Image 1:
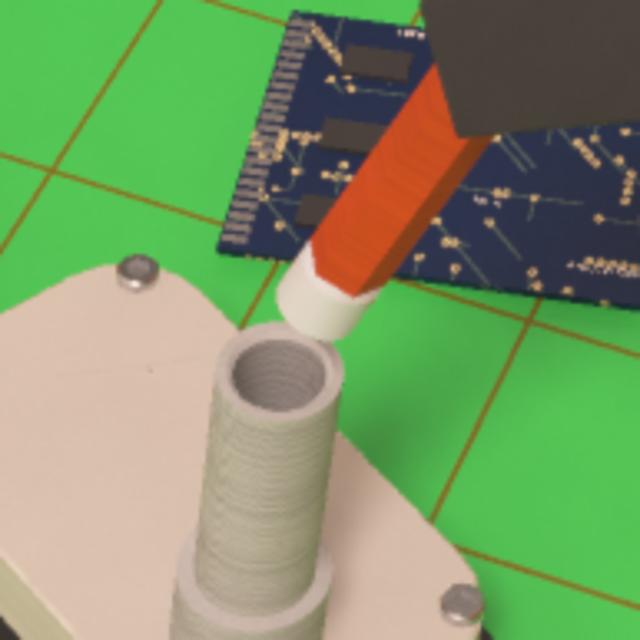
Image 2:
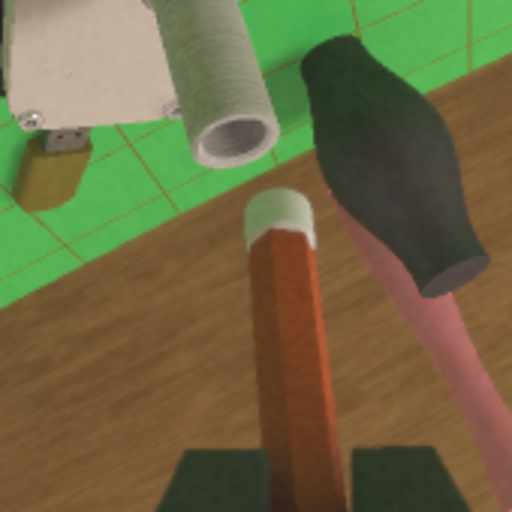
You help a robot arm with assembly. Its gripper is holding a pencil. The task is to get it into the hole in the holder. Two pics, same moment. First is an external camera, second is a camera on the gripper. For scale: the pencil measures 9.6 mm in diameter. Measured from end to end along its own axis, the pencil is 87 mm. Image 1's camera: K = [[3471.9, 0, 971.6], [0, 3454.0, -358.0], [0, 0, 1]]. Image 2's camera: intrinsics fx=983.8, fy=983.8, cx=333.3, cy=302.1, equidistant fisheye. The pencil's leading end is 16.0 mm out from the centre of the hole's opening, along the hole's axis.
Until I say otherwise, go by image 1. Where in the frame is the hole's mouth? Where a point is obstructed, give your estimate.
(279, 370)
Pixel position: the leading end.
(313, 310)
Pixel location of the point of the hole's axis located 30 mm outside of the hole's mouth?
(303, 189)
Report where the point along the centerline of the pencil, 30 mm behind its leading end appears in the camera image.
(435, 140)
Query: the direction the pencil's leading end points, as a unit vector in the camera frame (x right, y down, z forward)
[-0.52, 0.70, 0.49]
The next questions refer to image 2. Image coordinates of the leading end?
(277, 208)
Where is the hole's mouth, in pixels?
(235, 141)
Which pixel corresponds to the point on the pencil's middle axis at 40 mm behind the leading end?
(299, 439)
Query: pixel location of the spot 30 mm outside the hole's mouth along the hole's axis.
(286, 310)
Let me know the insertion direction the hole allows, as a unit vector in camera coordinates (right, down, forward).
[-0.29, -0.88, 0.38]
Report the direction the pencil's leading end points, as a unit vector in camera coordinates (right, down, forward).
[-0.10, -0.75, 0.65]
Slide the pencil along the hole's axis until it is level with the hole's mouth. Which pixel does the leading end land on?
(250, 121)
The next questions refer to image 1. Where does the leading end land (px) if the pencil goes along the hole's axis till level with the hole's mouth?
(300, 404)
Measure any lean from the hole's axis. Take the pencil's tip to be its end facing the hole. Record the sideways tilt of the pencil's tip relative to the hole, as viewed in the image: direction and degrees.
Left, 20°
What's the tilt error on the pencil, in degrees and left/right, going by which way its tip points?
20° left
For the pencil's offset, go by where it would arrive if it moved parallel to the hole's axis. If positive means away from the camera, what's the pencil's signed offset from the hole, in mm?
-4.6 mm
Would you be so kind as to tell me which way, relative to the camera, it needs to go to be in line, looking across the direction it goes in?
Away from the camera
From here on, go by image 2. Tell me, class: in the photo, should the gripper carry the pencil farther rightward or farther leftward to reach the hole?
It should carry it farther leftward.
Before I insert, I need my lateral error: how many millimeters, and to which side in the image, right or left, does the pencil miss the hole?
3.1 mm, right
